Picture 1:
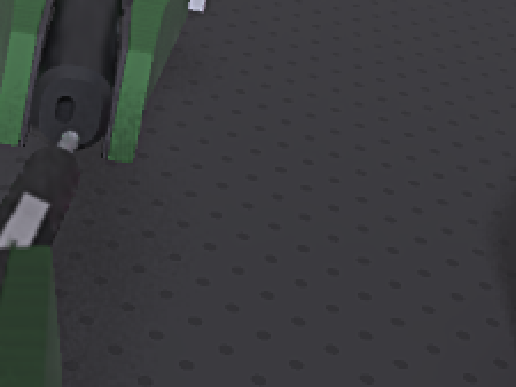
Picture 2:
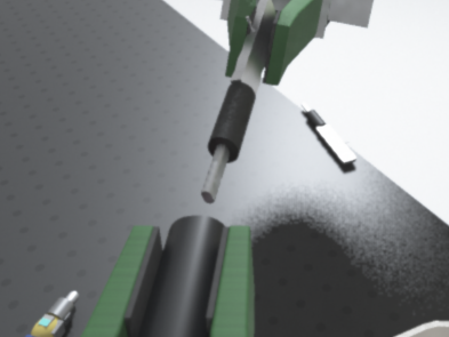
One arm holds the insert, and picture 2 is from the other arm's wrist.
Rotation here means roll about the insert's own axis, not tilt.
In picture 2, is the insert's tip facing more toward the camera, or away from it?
toward

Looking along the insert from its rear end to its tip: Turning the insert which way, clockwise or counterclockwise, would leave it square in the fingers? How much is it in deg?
counterclockwise, 25°

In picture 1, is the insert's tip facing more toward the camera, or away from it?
away

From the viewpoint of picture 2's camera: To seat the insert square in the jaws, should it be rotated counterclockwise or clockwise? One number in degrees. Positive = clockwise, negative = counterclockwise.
25

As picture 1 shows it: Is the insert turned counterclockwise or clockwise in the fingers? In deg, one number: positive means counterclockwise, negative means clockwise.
-25

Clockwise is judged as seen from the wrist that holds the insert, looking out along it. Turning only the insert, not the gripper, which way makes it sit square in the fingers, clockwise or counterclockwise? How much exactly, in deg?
counterclockwise, 25°
